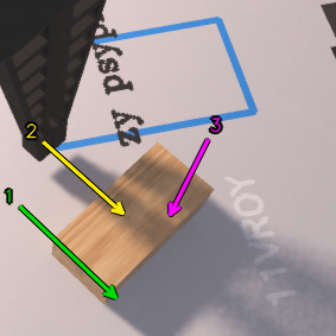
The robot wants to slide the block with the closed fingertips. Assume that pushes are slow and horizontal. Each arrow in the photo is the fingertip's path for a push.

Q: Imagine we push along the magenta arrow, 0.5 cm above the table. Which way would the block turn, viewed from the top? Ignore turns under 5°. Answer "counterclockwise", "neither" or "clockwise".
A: clockwise

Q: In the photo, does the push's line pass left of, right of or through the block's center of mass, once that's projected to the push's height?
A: Right of it

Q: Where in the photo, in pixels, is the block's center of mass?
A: [131, 222]

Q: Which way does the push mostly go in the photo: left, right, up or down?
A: down

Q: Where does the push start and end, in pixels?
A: From [207, 140] to [170, 214]
